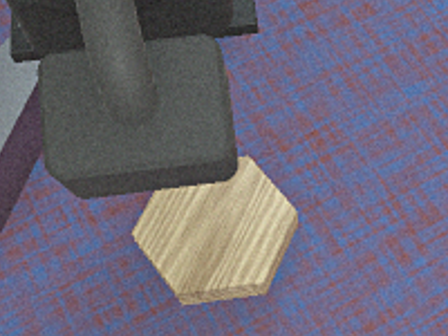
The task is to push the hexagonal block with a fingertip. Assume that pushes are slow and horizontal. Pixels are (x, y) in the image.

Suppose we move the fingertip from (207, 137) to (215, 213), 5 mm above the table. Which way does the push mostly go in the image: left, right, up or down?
down

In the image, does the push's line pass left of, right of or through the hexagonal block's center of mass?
Through it

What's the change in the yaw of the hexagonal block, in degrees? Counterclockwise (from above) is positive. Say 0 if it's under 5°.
0
